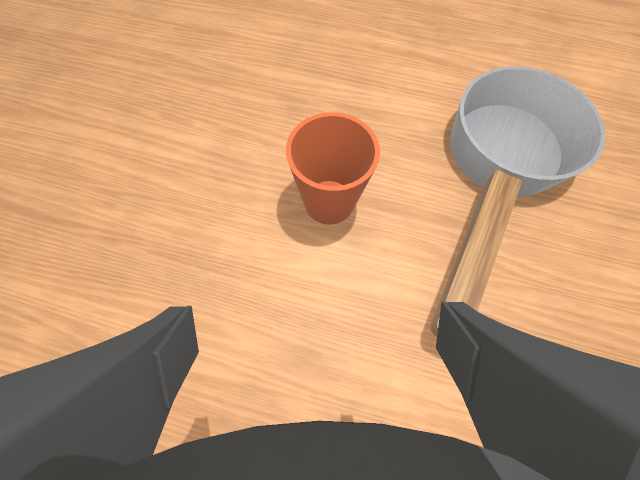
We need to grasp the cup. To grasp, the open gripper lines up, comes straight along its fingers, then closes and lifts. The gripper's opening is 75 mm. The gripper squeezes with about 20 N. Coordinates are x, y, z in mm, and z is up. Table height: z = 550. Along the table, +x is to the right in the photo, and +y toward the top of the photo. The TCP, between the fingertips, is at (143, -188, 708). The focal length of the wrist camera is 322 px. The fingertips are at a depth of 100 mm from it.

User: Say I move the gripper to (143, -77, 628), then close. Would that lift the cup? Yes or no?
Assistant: No
